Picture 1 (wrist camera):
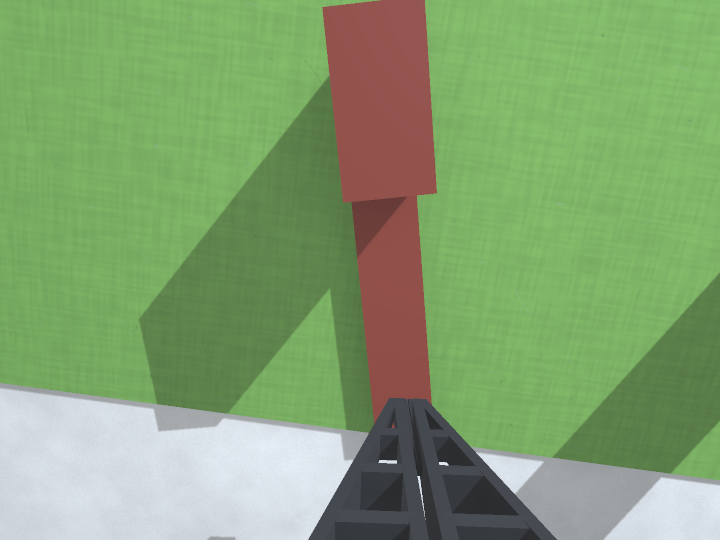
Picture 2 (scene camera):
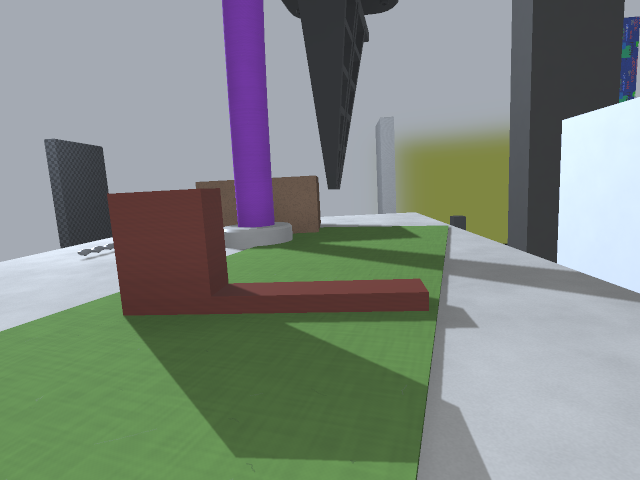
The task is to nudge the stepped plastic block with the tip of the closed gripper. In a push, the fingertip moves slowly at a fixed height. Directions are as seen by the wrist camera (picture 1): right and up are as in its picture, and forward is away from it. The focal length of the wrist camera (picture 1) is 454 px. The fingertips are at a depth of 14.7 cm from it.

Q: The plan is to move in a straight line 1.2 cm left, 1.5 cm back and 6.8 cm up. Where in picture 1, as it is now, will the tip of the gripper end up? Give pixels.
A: (371, 183)

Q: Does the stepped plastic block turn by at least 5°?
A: No
